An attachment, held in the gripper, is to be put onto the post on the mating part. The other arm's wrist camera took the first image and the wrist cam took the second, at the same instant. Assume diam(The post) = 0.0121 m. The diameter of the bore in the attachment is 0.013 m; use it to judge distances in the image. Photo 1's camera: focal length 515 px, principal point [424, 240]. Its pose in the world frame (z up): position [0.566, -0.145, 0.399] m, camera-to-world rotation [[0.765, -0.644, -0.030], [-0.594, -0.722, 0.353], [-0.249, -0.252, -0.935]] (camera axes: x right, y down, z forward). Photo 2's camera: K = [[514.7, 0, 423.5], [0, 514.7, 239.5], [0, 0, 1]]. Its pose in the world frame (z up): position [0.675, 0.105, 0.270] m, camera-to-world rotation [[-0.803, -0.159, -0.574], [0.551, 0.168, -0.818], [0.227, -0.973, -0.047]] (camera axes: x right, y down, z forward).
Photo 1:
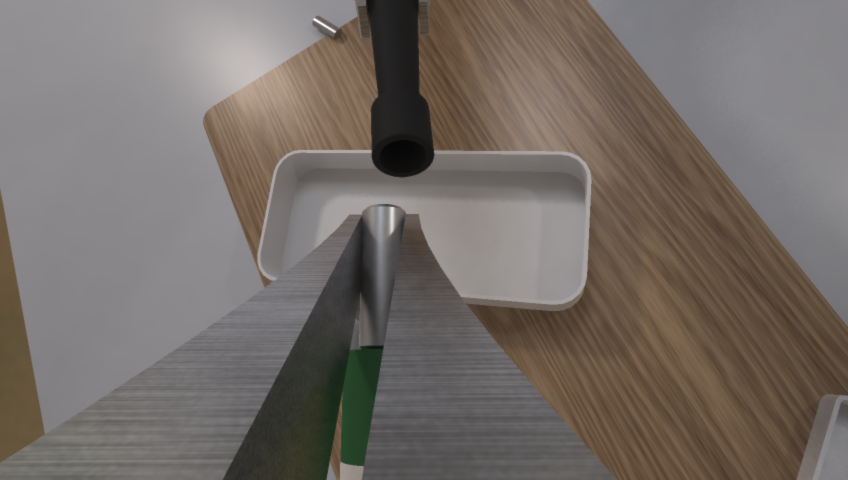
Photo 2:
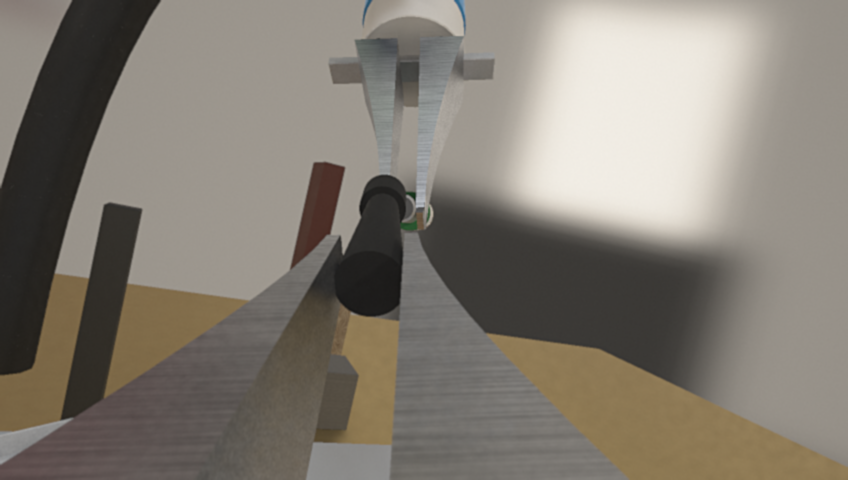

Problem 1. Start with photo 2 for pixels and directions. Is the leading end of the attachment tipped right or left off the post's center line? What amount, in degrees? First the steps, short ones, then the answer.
Leading end at [384, 195]
50 mm back along its center line: [377, 240]
If it were straight, that would be at [363, 184]
The difference has a component of 11.9 px right
At about 3.24 px/mm, that's 11.9 / 3.24 = 3.7 mm
Its tail end leans asin(3.7 / 50) = 4° that way, so its leading end points left
So: left, 4°

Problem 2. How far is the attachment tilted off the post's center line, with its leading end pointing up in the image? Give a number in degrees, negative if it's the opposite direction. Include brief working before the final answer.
Leading end at [384, 195]
50 mm back along its center line: [377, 240]
If it were straight, that would be at [363, 184]
The difference has a component of 55.0 px down in the image
At about 3.27 px/mm, that's 55.0 / 3.27 = 16.8 mm
Its tail end leans asin(16.8 / 50) = 20° that way, so its leading end points up in the image
So: 20

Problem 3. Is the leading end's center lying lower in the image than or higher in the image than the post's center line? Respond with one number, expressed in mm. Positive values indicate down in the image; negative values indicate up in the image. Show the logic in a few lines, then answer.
Leading end at [384, 195], post at [401, 208]
Gap along the axis ≈ 13.6 mm
Pushed straight on, it lands at [388, 197]
Its miss has a component of 10.7 px up in the image
Scale that way ≈ 2.35 px/mm
Offset = 10.7 / 2.35 = 4.6 mm
So: -4.6

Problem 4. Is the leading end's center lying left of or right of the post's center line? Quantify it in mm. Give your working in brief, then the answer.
Leading end at [384, 195], post at [401, 208]
Gap along the axis ≈ 13.6 mm
Pushed straight on, it lands at [388, 197]
Its miss has a component of 12.9 px left
Scale that way ≈ 2.34 px/mm
Offset = 12.9 / 2.34 = 5.5 mm
So: left, 5.5 mm
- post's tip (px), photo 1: [384, 209]
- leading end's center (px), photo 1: [403, 157]
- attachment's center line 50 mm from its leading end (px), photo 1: [395, 45]
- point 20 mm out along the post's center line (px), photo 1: [385, 143]
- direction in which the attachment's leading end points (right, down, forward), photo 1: [0.07, 0.82, -0.56]
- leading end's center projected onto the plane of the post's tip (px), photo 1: [403, 204]
